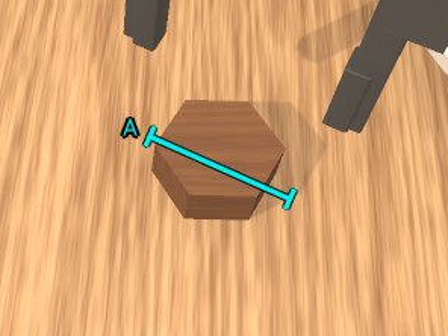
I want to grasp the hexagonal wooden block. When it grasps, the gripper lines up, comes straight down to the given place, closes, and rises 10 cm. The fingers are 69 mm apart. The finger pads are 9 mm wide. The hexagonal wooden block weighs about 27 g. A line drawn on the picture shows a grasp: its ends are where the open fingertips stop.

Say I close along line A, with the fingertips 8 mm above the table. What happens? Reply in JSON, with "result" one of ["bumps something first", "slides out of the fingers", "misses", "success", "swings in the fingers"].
{"result": "success"}
